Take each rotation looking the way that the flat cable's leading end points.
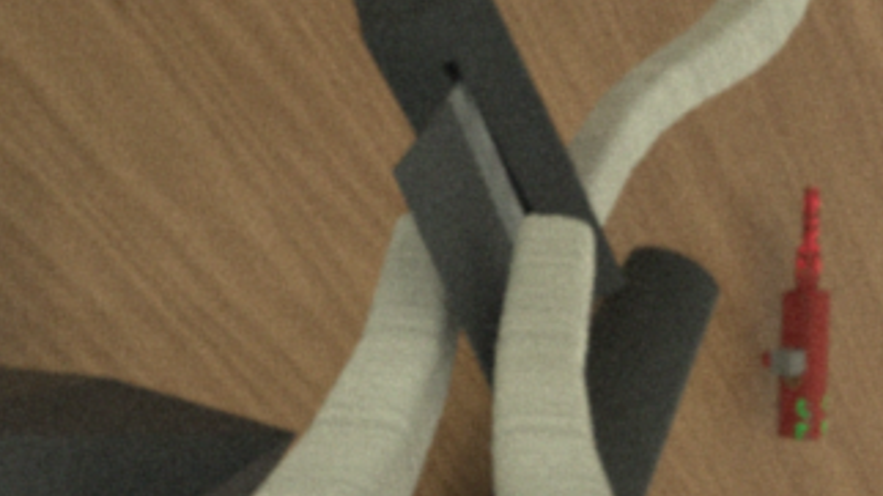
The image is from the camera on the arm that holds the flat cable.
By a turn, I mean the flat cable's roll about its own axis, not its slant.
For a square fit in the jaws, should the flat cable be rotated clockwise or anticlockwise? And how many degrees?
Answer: Clockwise, 22.9°

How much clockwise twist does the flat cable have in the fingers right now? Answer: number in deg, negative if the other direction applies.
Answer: -22.9
